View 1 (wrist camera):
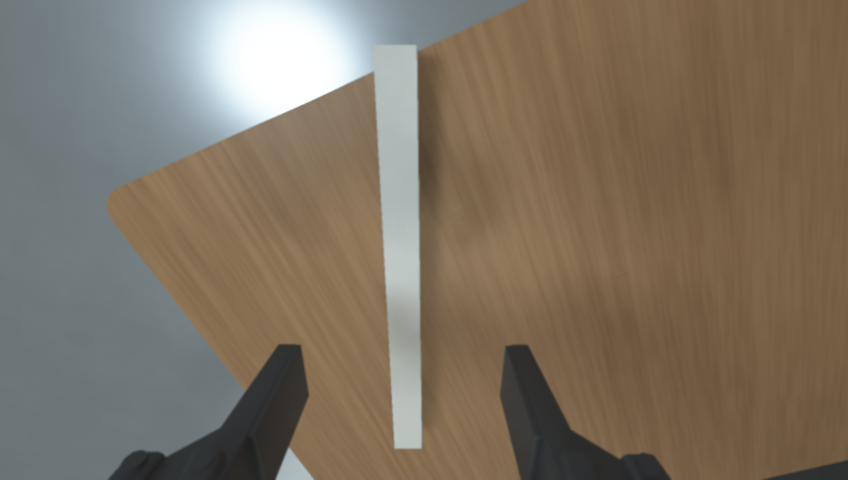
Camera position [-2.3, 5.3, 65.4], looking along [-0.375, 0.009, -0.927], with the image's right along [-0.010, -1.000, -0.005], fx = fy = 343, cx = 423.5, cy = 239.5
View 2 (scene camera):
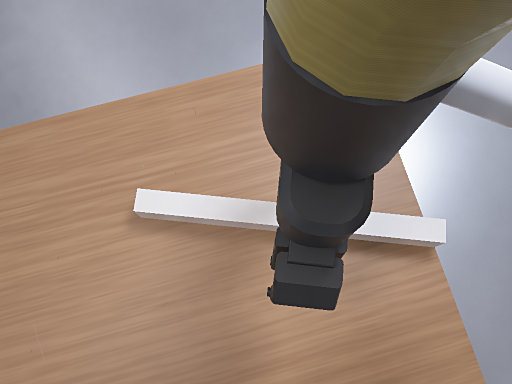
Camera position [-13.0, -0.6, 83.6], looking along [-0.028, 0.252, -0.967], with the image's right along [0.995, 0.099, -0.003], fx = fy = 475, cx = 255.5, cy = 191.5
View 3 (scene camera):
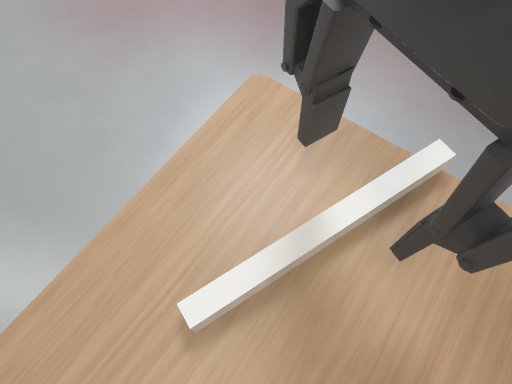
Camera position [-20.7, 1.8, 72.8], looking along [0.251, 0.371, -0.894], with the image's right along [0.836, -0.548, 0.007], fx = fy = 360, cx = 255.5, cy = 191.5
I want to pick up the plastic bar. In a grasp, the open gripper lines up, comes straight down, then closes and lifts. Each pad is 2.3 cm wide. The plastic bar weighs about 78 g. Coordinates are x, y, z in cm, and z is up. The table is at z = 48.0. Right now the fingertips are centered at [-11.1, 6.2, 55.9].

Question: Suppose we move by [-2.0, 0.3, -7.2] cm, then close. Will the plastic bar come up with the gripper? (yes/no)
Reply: yes
